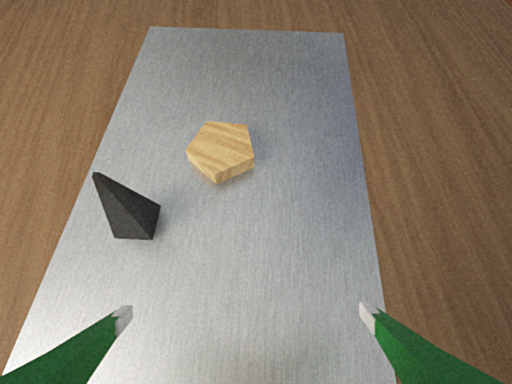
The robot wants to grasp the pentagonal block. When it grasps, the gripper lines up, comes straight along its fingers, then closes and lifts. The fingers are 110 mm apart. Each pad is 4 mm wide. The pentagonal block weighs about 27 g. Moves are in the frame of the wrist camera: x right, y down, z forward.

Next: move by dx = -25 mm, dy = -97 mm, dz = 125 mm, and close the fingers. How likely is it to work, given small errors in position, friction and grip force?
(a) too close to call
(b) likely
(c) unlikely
a

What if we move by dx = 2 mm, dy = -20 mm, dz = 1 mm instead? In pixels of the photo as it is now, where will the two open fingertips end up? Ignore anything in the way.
[137, 270] and [361, 267]

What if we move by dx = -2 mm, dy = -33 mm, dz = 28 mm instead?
[150, 234] and [338, 232]
